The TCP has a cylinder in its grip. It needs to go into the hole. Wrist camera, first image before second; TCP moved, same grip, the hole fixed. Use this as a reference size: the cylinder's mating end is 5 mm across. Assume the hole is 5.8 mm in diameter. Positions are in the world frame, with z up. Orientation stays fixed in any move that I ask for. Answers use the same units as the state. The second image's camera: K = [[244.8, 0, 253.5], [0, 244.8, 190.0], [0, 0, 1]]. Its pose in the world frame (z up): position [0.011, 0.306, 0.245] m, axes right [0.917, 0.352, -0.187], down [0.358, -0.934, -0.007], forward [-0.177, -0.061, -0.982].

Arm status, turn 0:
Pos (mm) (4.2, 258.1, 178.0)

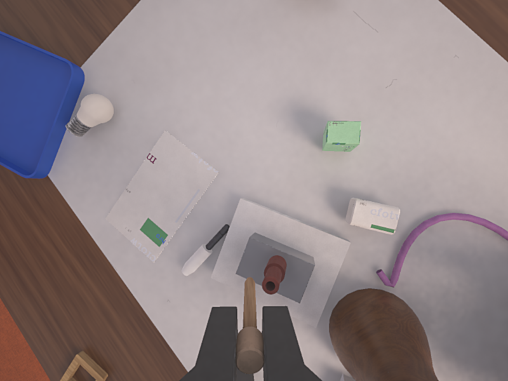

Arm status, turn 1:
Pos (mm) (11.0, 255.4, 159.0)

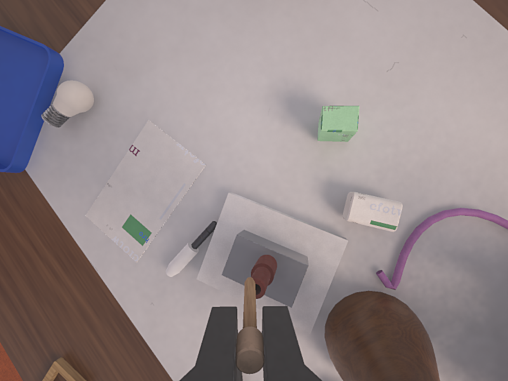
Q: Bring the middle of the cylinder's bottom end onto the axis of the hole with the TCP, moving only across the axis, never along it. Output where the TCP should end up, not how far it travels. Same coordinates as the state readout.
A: (14.9, 248.7, 159.0)
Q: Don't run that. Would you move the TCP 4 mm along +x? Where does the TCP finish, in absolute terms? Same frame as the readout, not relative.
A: (15.0, 255.4, 159.0)
